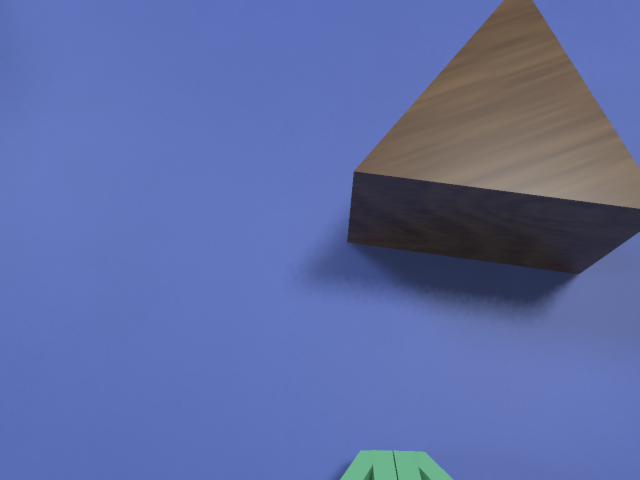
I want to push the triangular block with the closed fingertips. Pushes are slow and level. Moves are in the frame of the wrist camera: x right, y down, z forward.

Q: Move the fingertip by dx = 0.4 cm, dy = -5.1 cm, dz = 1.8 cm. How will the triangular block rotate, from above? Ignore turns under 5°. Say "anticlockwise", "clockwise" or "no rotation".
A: clockwise

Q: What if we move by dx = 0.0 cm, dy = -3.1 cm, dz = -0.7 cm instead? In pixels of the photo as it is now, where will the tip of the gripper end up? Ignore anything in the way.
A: (398, 262)

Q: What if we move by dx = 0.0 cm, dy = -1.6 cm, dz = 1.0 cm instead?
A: (385, 347)

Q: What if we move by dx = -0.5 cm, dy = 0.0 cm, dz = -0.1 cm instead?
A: (356, 463)
